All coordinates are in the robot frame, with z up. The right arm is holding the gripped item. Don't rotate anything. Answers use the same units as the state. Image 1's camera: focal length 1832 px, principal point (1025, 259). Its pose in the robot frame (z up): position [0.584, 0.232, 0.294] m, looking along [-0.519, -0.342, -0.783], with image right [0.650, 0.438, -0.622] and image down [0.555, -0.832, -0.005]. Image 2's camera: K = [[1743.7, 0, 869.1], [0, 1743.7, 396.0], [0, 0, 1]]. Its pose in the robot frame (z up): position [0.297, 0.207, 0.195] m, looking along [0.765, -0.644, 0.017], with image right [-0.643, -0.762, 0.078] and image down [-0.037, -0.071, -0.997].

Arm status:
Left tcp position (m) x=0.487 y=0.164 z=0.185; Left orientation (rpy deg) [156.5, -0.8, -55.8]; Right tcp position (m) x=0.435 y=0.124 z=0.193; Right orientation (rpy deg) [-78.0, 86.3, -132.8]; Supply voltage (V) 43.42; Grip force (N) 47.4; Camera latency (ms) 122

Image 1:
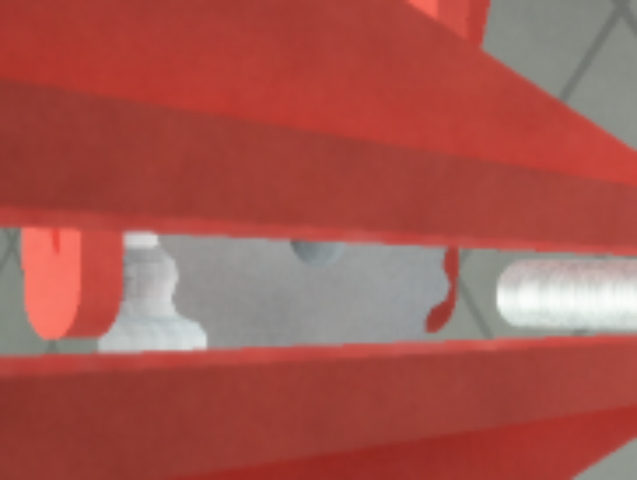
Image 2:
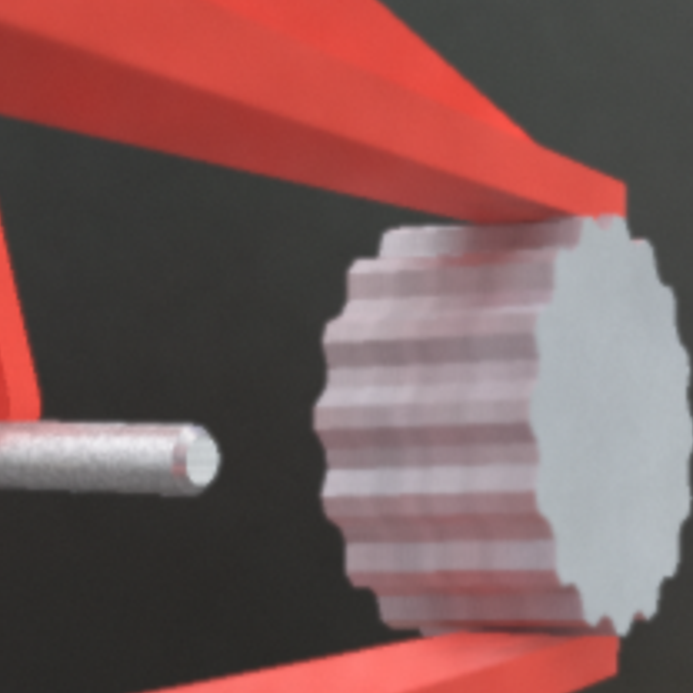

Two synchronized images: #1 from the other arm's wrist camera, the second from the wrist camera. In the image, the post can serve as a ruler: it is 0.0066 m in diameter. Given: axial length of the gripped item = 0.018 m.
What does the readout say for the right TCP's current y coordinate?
0.124

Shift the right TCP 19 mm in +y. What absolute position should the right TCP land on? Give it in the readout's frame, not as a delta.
x=0.435 y=0.143 z=0.193

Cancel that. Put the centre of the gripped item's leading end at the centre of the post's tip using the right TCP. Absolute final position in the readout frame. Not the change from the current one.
x=0.461 y=0.134 z=0.188

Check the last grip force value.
47.4 N
